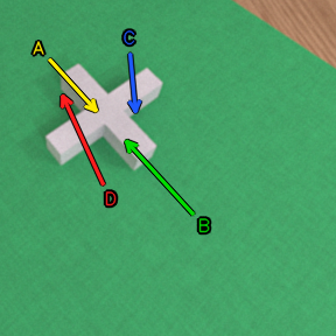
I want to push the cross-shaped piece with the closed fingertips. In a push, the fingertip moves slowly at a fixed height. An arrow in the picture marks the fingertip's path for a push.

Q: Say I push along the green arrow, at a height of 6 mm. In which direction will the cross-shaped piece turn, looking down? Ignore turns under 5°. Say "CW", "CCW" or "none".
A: none
